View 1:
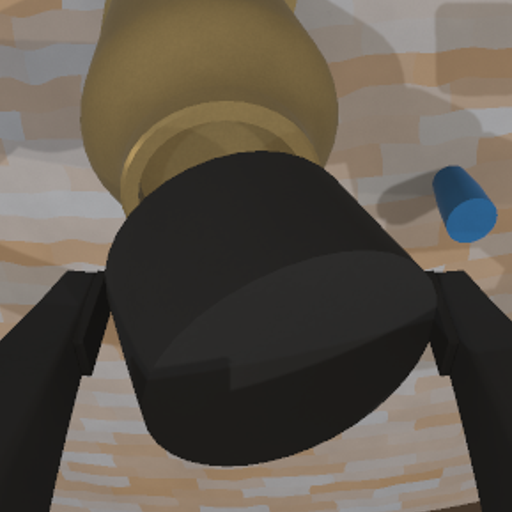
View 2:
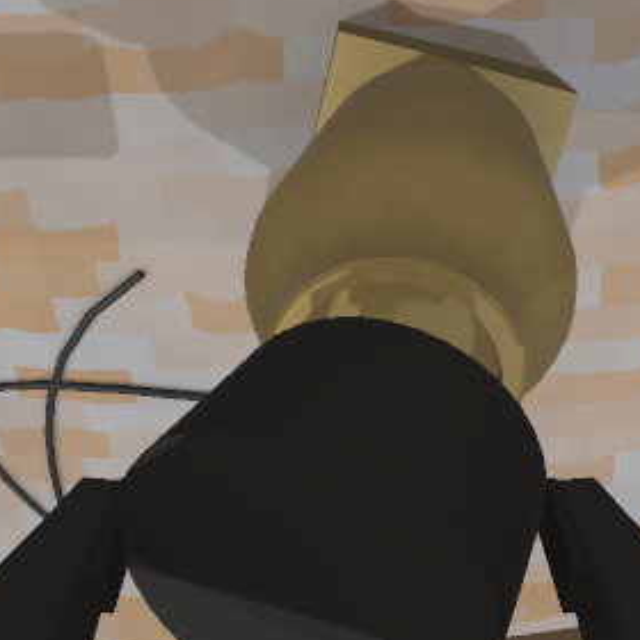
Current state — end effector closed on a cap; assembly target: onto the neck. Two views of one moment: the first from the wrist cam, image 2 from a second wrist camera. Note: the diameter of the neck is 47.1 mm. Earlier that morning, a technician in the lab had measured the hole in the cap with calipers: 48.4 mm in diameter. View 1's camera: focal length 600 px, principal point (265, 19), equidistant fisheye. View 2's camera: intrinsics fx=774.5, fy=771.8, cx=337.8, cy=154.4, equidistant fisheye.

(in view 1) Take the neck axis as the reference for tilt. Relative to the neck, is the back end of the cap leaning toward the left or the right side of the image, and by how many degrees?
Toward the right side, 13 degrees
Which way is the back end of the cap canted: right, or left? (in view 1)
It's canted right.
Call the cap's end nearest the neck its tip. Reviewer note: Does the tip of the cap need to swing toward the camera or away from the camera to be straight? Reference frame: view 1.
The tip needs to swing 3° away from the camera.
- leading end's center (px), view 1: (235, 264)
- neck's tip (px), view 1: (222, 195)
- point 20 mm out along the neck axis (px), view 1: (232, 248)
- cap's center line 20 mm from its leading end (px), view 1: (276, 333)
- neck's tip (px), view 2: (393, 379)
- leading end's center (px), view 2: (377, 467)
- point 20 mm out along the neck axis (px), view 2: (381, 445)
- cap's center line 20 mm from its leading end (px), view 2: (324, 550)
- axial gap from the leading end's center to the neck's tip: 25 mm
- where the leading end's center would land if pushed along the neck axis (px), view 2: (393, 381)
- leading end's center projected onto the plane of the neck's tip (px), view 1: (222, 194)
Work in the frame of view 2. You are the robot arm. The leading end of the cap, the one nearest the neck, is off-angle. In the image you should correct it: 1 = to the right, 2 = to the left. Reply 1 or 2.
2
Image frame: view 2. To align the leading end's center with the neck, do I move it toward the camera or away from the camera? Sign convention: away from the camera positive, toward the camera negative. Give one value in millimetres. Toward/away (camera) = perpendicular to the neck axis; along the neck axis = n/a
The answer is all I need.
0
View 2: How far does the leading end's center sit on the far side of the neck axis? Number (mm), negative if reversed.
0
